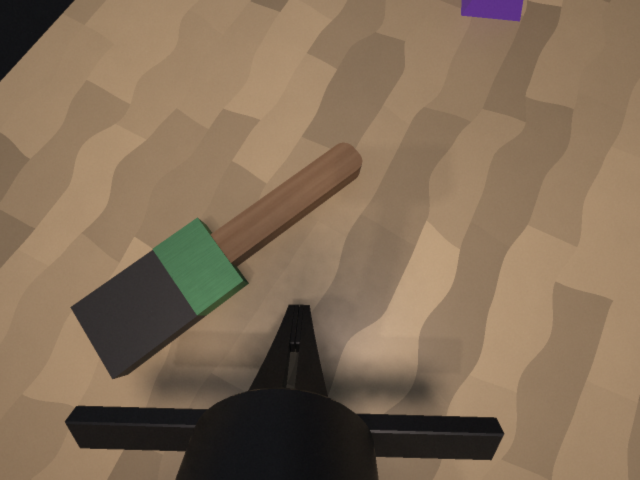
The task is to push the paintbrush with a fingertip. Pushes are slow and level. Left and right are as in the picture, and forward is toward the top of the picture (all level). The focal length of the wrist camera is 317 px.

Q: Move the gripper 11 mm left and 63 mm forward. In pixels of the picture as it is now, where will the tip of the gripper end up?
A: [280, 188]

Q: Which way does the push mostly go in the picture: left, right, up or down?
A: up

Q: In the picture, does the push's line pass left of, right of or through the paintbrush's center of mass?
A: Right of it

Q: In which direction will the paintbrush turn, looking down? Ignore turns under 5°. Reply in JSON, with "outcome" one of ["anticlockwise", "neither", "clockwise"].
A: {"outcome": "anticlockwise"}

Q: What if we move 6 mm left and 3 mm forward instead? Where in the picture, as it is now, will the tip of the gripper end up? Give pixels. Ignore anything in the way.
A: [288, 303]

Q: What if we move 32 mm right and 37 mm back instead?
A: [368, 390]

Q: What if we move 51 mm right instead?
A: [403, 308]
